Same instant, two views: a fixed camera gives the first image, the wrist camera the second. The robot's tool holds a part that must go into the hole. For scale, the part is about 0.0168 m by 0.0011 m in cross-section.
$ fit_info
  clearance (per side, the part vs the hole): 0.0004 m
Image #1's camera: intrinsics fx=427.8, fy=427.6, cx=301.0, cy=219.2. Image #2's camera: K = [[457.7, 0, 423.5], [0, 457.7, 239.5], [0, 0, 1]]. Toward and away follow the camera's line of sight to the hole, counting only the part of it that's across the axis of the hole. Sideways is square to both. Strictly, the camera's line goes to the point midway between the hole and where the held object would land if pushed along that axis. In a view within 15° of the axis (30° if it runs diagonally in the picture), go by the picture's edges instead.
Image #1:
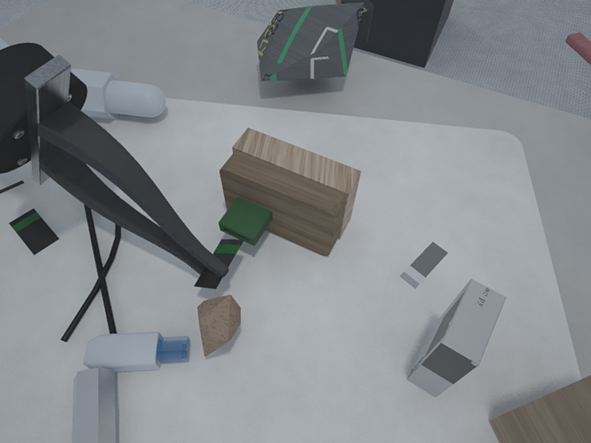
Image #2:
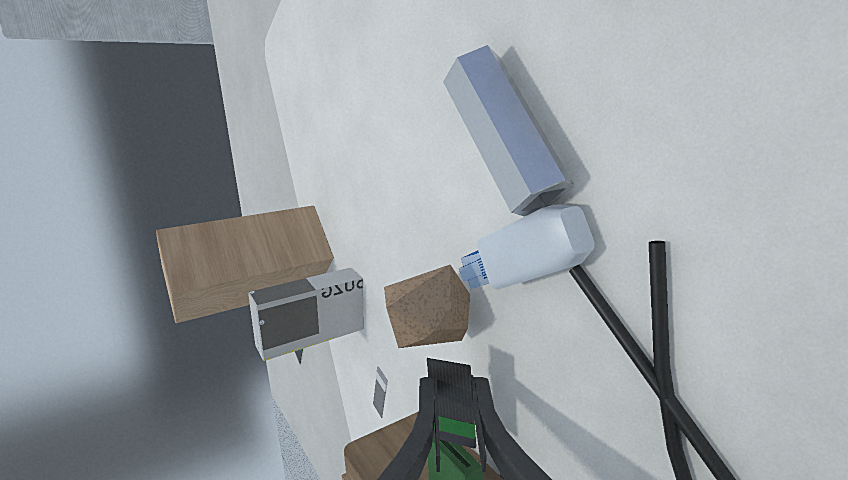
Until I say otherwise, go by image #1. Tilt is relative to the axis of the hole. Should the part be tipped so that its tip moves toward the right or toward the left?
Its tip should move toward the right.
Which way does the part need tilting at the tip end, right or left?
Right
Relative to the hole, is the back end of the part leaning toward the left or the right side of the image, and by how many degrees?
Toward the right side, 4 degrees
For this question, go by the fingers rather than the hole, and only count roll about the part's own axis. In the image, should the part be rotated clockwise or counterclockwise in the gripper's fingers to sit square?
counterclockwise
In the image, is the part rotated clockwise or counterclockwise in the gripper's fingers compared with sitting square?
clockwise
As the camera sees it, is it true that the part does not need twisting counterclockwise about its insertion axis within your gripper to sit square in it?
No
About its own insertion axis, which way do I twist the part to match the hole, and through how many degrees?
Clockwise, through 30 degrees.
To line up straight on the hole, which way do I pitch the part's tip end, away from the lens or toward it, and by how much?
Toward the lens, 2°
